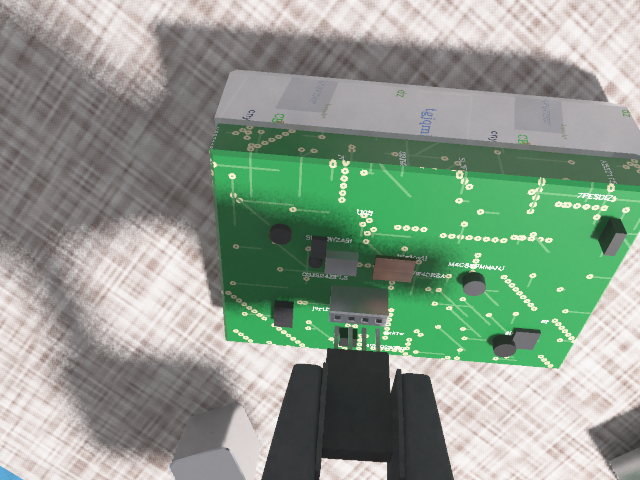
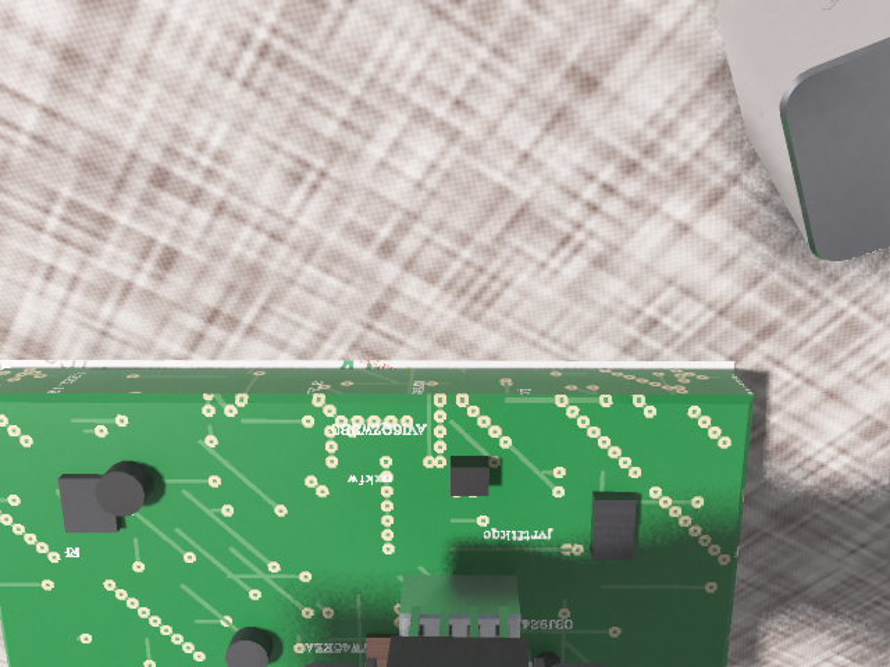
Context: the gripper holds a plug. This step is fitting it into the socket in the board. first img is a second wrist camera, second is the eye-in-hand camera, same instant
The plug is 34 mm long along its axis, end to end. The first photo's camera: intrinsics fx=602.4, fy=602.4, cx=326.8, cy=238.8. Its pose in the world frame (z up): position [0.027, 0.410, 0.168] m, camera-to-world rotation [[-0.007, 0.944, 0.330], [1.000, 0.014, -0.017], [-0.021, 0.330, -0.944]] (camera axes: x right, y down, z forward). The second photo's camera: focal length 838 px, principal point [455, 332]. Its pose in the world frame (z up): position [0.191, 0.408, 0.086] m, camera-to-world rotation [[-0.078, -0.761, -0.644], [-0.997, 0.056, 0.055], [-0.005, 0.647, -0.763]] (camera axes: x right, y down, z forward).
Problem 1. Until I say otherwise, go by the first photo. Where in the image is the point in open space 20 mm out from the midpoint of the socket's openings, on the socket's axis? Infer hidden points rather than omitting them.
[356, 388]
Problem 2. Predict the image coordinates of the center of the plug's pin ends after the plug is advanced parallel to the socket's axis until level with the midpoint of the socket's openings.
[357, 327]
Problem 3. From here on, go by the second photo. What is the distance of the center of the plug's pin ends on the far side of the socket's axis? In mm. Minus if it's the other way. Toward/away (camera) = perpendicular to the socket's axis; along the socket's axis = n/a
-3.2
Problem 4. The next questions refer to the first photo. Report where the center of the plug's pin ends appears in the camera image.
[357, 328]
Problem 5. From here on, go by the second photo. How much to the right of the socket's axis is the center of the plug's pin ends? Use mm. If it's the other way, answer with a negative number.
0.0
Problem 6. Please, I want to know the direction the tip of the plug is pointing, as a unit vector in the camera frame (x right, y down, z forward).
[0.02, -0.27, 0.96]
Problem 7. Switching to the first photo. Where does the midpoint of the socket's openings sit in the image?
[358, 319]
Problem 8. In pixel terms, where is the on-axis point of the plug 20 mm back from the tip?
[357, 397]
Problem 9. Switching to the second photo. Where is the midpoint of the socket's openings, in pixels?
[459, 631]
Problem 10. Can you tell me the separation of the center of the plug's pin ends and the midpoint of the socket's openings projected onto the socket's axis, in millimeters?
0.2
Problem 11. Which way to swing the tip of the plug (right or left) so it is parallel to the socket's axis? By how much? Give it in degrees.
1 degree left
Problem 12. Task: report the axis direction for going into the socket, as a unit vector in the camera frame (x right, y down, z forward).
[0.01, -0.27, 0.96]
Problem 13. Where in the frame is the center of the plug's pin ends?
[459, 609]
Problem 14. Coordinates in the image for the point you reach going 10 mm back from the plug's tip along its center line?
[458, 663]
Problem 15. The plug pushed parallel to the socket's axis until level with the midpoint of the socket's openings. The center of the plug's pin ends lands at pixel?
[459, 608]
